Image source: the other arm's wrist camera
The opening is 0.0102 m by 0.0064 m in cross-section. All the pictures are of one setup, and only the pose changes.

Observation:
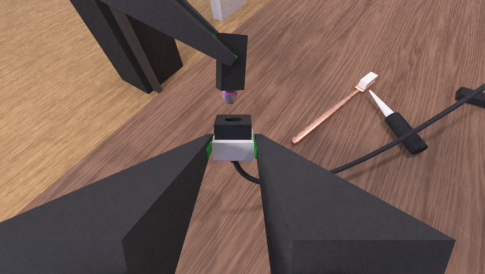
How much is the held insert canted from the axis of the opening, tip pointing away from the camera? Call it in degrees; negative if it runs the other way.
-2

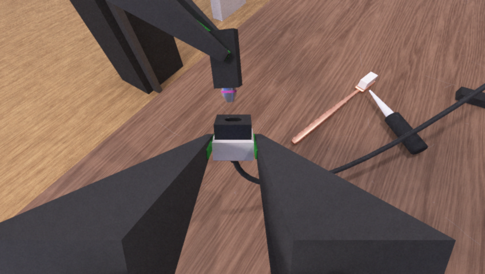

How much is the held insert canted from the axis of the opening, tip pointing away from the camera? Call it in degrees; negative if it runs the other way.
-4

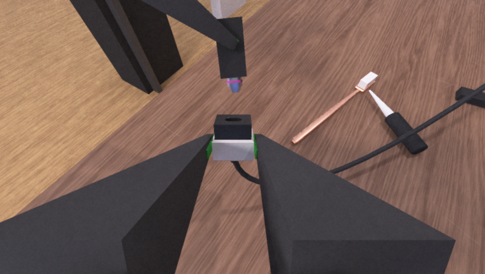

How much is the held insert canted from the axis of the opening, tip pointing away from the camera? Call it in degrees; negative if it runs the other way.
-4

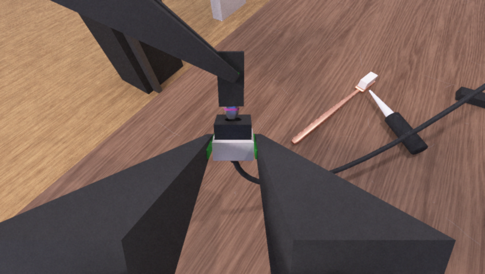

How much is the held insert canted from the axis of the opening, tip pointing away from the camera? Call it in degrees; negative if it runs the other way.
1

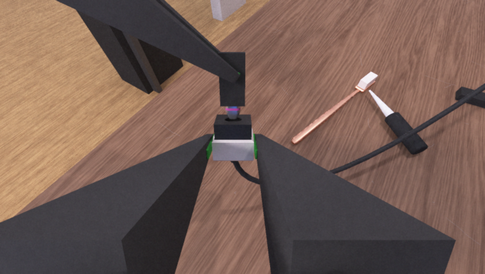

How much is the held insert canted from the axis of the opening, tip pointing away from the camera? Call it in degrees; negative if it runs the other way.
0

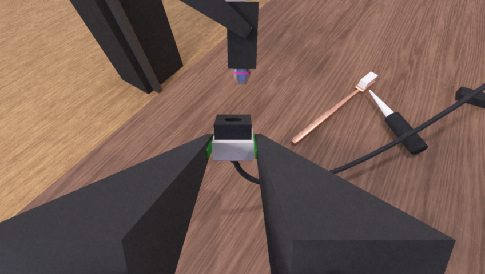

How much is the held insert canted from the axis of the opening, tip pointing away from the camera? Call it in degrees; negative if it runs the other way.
2

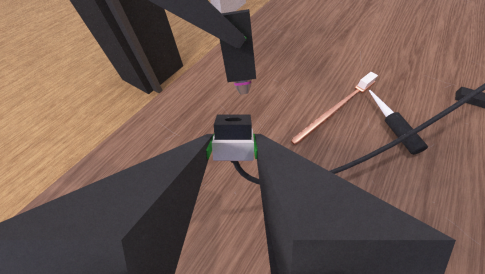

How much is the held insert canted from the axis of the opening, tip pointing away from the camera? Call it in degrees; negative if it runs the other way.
11

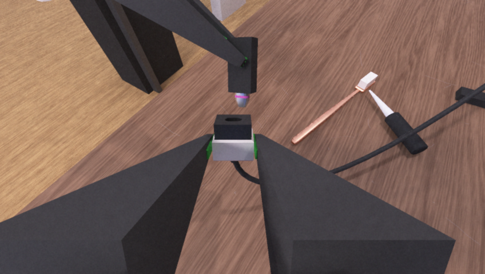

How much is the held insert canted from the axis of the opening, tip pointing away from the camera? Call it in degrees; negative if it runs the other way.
-5
